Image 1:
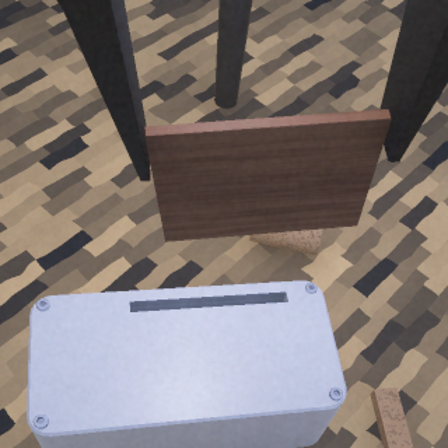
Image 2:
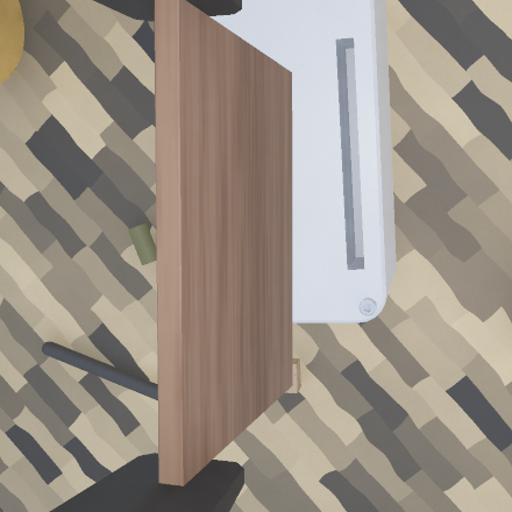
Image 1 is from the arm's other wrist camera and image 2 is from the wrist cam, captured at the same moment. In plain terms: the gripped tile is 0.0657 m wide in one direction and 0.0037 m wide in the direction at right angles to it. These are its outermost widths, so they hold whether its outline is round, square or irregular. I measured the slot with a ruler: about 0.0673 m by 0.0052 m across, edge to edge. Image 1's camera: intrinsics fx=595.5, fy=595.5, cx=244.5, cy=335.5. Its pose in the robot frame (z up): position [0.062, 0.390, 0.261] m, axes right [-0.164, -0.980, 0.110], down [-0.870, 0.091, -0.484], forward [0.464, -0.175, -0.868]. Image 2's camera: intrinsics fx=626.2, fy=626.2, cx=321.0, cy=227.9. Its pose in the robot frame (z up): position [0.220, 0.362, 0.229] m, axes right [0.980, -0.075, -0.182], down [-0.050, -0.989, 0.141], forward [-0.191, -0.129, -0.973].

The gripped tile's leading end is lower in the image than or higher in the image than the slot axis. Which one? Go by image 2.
lower
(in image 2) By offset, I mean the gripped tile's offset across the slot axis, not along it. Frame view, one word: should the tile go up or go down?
up
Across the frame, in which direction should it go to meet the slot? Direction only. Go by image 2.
right
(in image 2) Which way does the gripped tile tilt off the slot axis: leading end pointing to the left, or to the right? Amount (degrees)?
right, 4.5°
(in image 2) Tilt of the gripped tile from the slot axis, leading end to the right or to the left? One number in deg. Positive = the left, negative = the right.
-4.5
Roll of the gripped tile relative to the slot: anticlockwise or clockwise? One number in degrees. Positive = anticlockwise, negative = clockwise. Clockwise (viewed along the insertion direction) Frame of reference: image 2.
-1.8
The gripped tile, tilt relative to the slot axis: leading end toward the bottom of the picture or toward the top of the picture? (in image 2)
down
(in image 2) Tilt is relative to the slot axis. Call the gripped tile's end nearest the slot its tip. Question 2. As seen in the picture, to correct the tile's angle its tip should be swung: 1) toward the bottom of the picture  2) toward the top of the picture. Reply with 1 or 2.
2
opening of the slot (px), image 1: (210, 301)
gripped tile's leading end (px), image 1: (261, 229)
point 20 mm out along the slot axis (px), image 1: (213, 274)
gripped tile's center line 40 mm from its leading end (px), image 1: (267, 148)
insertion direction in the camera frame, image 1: [-0.11, 0.48, 0.87]
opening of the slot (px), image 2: (350, 156)
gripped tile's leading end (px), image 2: (284, 230)
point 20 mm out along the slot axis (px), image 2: (339, 159)
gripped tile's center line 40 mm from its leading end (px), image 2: (200, 240)
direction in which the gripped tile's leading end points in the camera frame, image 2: [0.26, -0.04, 0.97]
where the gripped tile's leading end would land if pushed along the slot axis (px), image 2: (329, 203)
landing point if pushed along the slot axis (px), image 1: (243, 313)
